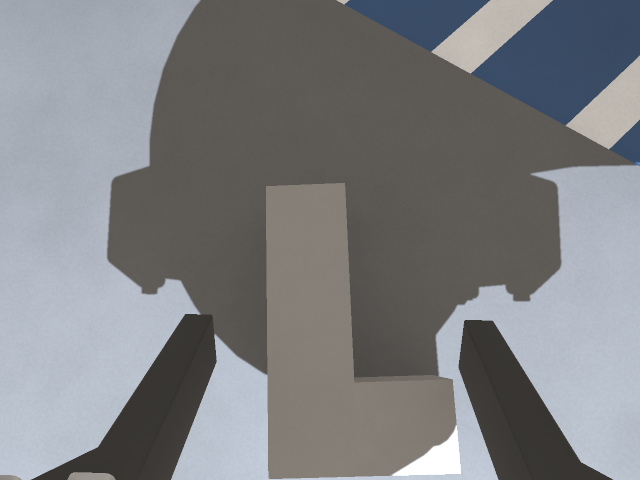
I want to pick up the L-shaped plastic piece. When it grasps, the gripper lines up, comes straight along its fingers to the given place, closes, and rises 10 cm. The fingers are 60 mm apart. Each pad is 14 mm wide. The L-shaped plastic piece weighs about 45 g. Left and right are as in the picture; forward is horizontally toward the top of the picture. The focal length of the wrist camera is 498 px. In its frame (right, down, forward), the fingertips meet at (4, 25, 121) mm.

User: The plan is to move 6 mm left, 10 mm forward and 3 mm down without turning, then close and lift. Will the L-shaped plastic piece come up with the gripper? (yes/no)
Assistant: yes
